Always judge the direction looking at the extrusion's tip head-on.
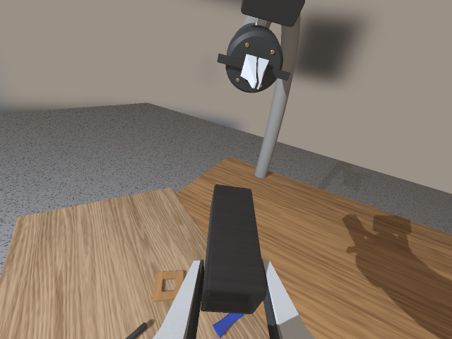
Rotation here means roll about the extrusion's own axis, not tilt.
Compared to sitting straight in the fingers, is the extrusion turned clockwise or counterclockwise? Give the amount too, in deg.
Counterclockwise, 11°
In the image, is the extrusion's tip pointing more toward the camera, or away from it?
Away
